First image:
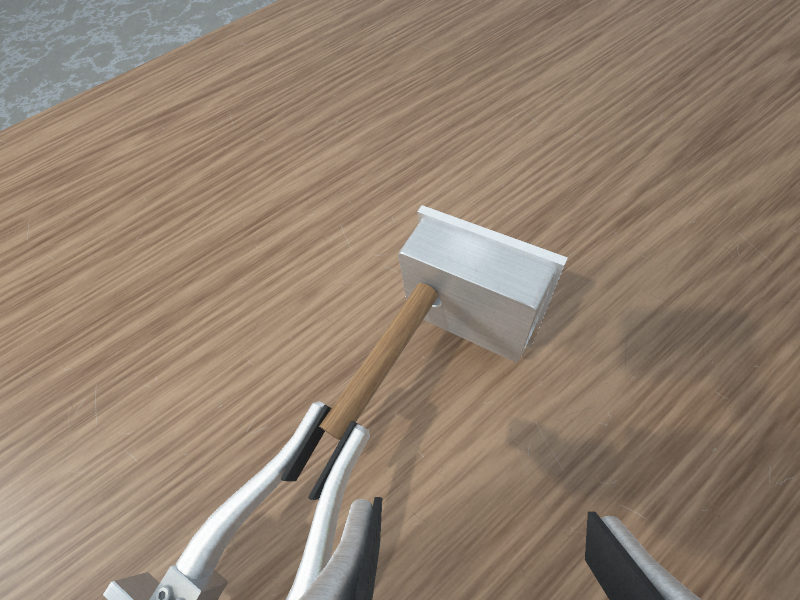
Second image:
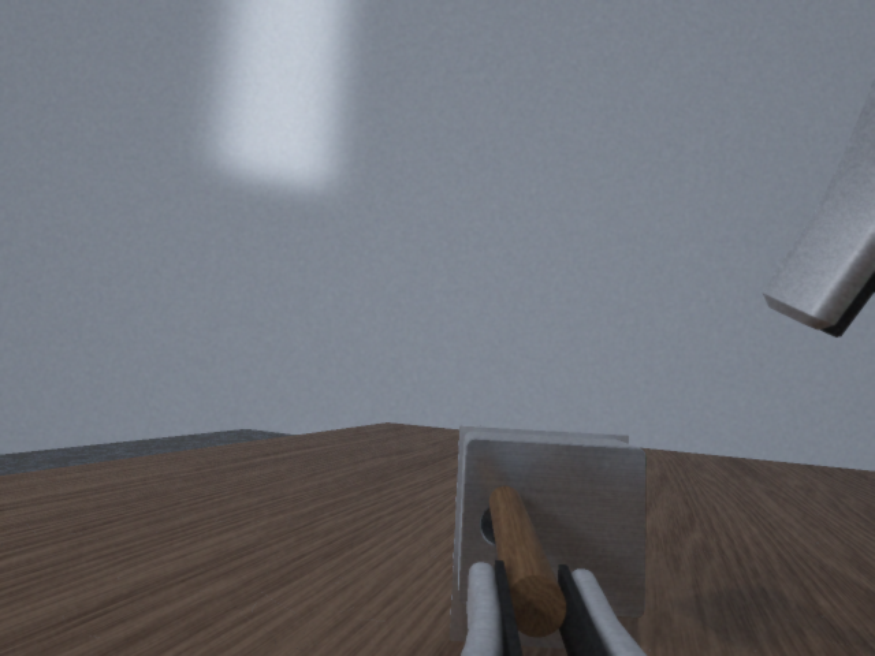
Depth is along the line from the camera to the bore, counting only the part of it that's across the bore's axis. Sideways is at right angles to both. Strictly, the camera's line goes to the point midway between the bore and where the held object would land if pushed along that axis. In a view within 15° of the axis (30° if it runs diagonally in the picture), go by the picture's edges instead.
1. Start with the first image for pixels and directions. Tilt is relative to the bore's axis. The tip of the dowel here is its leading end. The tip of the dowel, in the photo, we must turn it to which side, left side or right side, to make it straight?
left
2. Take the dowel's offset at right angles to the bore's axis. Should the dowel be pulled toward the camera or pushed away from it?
pushed
